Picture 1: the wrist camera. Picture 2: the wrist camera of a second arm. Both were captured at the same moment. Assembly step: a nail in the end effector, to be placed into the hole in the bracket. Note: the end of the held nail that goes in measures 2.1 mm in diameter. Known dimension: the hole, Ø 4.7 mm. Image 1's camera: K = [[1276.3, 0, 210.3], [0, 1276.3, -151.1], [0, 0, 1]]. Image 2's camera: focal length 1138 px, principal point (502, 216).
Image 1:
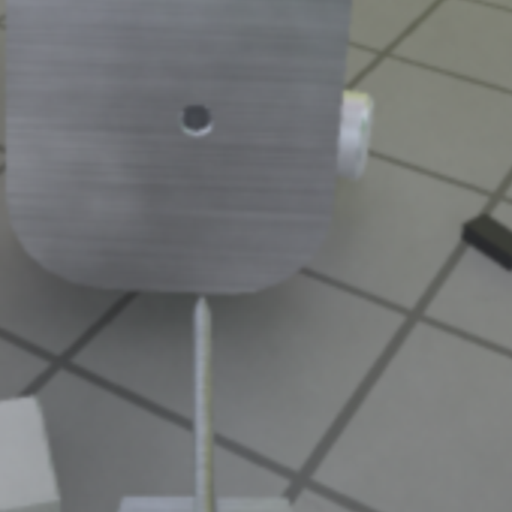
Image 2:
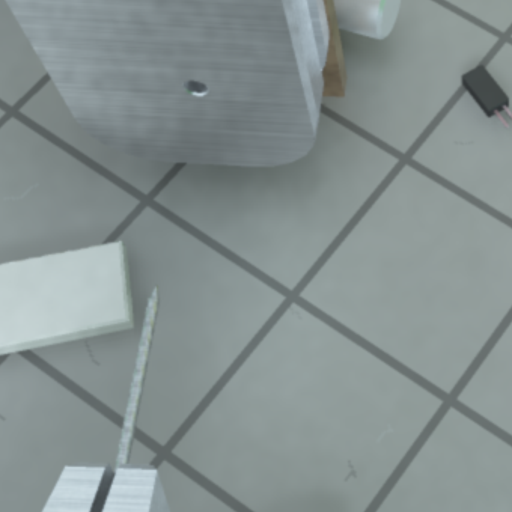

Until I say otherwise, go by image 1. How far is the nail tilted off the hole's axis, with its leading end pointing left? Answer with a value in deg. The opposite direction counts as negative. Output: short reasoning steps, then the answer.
Leading end at (201, 297)
30 mm back along its center line: (203, 495)
If it were straight, that would be at (199, 498)
The difference has a component of 4.1 px right
At about 10.31 px/mm, that's 4.1 / 10.31 = 0.4 mm
Its rear end leans asin(0.4 / 30) = 1° that way, so its leading end points left
Answer: 1
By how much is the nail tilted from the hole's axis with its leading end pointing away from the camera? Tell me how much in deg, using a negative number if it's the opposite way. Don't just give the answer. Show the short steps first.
If it were straight, the nail would be seen about 38° from end-on
It's seen about 37° from end-on
Its rear end leans 38 - 37 = 1° closer to the camera, so its leading end points farther from the camera
Answer: 1
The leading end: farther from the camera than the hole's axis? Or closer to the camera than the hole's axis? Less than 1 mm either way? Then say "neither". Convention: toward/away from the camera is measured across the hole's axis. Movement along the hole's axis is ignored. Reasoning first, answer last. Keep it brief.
Image 1: leading end at (201, 297), hole at (196, 119)
Image 2: leading end at (157, 285), hole at (195, 88)
Let g be the gap along the axis, d the offset away from image 1's camera, and s the offset to the right in image 1
s ≈ 1.2 mm
In image 1 it looks 20.8 mm out along the axis: 0.51 g + 0.86 d = 20.8
In image 2 it looks 36.7 mm out along the axis: 0.86 g + 0.49 d - 0.18 s = 36.7
Solving: g = 44.0 mm, d = -1.9 mm
Answer: closer
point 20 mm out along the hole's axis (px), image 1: (194, 194)
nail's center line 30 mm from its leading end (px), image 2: (125, 446)
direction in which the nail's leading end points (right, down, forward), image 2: [0.04, -0.88, 0.46]
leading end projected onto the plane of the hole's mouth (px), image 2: (198, 82)
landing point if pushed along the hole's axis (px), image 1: (204, 108)
